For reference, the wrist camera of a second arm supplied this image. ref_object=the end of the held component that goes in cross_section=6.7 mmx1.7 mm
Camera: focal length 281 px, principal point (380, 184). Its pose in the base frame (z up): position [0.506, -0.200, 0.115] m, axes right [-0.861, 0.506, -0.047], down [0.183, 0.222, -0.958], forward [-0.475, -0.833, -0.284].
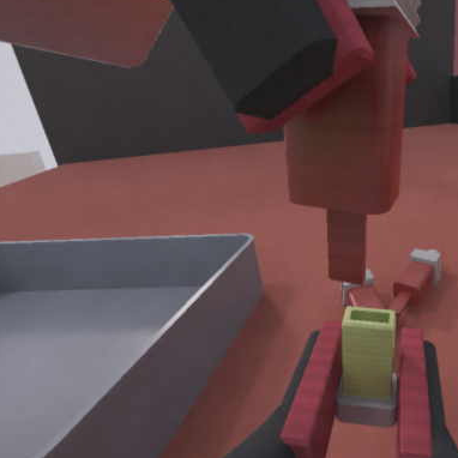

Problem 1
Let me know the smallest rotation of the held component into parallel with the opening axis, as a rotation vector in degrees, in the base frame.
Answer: [1, -1, 0]
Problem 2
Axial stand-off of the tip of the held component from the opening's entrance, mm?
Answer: 7.7 mm
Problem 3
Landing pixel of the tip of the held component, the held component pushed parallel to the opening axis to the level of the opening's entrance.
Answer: (347, 313)
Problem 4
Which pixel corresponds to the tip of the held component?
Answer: (347, 279)
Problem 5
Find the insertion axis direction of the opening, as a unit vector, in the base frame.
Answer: [0.06, -0.05, -1.00]
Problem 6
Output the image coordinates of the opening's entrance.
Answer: (369, 316)
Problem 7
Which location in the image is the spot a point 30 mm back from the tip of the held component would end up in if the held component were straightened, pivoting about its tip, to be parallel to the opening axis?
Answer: (346, 114)
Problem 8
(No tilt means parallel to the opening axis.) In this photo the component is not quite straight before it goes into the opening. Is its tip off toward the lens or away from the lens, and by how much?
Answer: Away from the lens, 2°
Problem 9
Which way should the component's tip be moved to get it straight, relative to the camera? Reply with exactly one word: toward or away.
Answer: toward
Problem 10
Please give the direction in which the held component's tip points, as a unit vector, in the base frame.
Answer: [0.05, -0.07, -1.00]
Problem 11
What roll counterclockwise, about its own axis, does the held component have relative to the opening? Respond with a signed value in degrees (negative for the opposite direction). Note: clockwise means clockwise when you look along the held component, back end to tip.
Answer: -10
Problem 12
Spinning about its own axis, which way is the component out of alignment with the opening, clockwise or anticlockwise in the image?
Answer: It's out clockwise.
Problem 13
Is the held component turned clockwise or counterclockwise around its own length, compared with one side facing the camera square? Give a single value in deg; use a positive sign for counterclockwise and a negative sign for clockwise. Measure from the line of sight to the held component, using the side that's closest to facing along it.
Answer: -22
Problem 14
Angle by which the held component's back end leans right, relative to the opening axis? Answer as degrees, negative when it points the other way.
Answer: 0
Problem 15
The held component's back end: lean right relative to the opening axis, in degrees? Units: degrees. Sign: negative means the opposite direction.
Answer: 0
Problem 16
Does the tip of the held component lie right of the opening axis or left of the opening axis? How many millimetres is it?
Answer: left, 4.4 mm
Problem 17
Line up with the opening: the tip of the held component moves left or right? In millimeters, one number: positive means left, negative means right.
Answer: -4.4
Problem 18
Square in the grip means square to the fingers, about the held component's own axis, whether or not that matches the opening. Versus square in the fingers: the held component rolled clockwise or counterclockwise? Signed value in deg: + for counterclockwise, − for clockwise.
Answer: 3
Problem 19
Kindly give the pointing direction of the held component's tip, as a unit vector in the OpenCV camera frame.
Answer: [-0.03, 0.95, 0.32]
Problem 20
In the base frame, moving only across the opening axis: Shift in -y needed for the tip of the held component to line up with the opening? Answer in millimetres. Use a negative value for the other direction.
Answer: -2.6
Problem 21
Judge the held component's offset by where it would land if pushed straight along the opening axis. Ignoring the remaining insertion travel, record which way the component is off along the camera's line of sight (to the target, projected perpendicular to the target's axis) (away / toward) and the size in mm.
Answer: Away, 0.7 mm
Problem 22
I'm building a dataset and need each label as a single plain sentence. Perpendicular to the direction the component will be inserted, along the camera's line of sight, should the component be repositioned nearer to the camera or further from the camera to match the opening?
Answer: It should be repositioned nearer to the camera.
